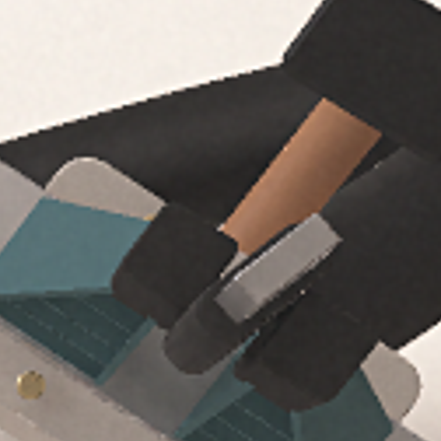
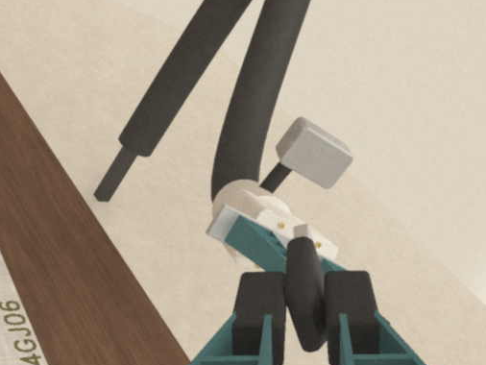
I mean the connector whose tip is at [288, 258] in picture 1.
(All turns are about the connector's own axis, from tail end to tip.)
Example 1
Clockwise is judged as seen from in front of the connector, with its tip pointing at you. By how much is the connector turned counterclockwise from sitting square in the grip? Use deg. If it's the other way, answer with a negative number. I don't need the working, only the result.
-14
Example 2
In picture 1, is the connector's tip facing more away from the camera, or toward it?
Toward
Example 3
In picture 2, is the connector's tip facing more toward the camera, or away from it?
Away
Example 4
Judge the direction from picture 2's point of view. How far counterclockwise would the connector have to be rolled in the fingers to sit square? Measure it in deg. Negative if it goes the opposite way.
-14
